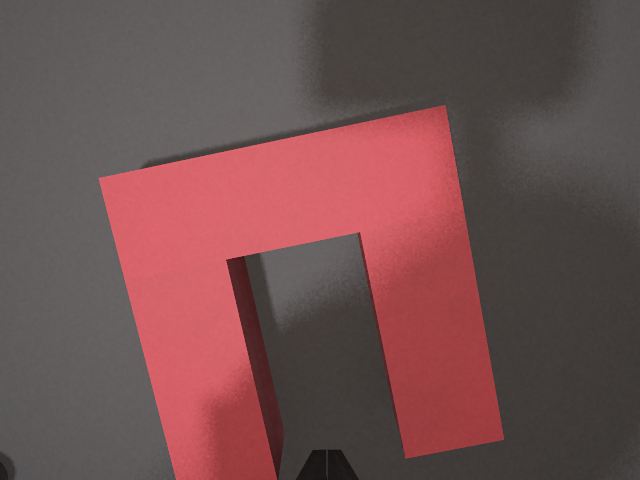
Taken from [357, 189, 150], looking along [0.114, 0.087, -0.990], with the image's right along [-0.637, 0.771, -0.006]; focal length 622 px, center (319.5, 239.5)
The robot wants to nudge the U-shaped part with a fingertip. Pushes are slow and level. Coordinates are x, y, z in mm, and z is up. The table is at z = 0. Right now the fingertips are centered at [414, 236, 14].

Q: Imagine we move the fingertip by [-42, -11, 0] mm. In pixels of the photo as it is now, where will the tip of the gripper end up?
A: [406, 305]

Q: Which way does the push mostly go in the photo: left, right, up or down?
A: up

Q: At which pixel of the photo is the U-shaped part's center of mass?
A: [304, 281]

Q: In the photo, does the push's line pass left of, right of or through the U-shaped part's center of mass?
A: Right of it

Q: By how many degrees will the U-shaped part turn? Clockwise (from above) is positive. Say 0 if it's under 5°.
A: -20

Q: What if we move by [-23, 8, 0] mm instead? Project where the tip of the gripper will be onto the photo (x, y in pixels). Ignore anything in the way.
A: [419, 419]
